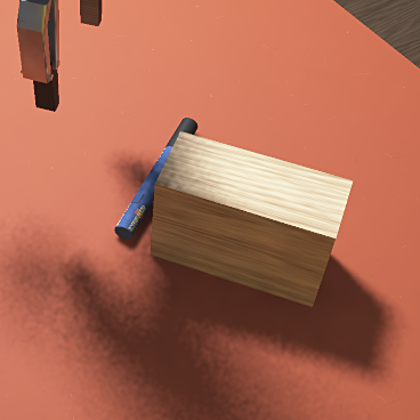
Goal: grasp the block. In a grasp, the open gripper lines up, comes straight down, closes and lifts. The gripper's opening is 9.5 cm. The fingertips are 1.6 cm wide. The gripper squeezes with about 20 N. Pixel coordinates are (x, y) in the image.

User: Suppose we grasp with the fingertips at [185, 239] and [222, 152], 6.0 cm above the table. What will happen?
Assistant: It's held firmly, and lifts cleanly.
